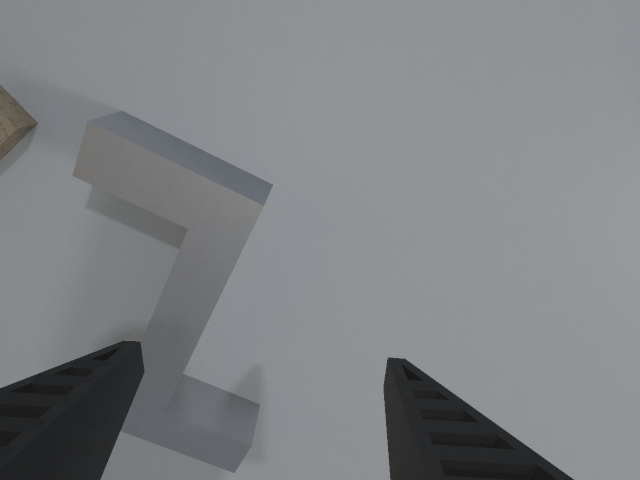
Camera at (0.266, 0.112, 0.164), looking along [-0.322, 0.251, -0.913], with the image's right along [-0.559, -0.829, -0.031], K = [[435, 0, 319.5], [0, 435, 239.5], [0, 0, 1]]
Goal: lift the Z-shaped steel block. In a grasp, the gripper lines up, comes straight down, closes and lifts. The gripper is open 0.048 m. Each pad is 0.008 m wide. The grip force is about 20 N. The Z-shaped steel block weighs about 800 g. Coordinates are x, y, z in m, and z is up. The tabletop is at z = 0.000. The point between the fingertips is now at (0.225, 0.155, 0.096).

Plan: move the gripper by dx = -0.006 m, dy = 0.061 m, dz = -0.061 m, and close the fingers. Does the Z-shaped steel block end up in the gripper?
No

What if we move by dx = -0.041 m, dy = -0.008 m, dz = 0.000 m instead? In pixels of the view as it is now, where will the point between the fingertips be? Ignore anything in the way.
(402, 473)

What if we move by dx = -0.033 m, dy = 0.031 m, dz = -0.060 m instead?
(276, 351)

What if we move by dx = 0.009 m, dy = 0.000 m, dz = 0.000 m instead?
(236, 333)

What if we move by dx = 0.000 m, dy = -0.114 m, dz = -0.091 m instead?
(586, 25)

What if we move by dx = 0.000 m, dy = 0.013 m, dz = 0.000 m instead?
(212, 392)

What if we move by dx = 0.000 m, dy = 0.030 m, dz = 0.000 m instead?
(152, 424)

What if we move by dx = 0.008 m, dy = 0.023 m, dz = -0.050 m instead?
(213, 272)

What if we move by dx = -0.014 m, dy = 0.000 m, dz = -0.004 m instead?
(305, 396)
